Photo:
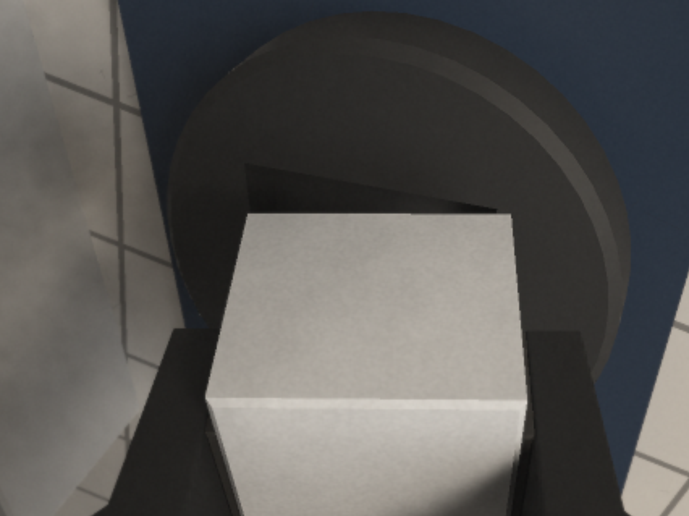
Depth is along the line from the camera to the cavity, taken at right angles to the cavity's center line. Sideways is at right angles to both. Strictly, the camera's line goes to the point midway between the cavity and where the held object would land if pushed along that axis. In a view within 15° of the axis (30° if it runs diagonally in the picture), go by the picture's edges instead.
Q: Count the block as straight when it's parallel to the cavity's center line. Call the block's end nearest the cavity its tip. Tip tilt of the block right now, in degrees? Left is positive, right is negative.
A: +18°
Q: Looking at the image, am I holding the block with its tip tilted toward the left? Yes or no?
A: Yes
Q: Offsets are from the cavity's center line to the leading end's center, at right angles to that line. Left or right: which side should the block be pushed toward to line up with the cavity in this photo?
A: left
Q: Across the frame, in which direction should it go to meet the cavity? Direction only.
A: left
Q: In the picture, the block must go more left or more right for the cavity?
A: More left
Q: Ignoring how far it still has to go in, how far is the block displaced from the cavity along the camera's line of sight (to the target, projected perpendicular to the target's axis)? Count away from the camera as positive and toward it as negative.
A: -14 mm
